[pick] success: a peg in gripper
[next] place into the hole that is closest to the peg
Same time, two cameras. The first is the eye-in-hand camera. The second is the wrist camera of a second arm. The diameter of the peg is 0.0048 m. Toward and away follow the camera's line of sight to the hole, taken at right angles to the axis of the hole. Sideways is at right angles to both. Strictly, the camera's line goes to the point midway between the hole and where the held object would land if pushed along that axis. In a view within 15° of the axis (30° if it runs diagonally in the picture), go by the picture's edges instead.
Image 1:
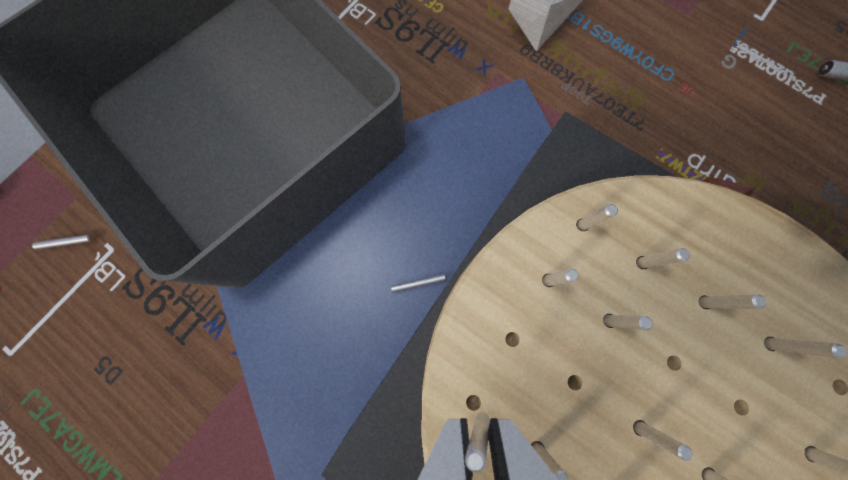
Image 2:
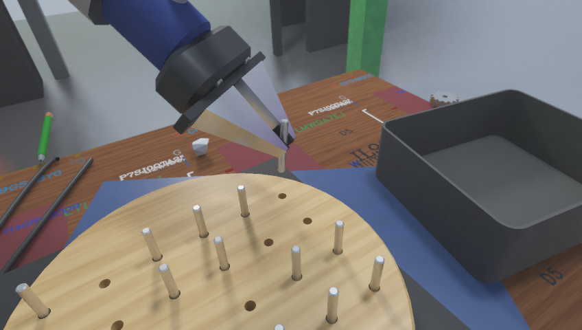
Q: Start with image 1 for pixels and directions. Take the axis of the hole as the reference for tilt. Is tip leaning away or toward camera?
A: away
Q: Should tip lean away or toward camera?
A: toward
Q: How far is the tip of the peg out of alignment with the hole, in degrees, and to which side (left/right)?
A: 10 degrees, right
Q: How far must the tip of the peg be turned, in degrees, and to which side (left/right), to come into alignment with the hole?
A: 10 degrees, left
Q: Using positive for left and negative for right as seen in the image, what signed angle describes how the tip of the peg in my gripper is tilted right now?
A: -10°
